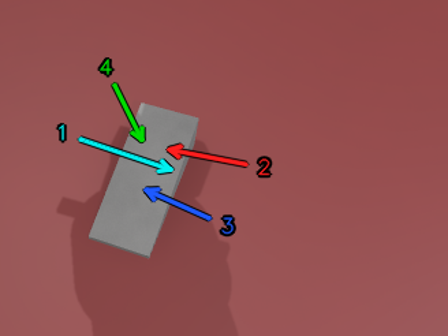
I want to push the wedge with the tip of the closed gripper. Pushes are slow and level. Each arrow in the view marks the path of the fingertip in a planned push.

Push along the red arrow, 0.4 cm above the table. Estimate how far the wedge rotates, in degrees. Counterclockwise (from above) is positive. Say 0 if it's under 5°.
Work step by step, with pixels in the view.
The push goes from [245, 164] to [169, 149].
In the view, it goes mostly left.
The center of mass is at [151, 166]. Projected to the push's height, it's at [150, 170].
The push's line passes above the center of mass.
Pushing left, above the center of mass, turns it counterclockwise.
Answer: 17
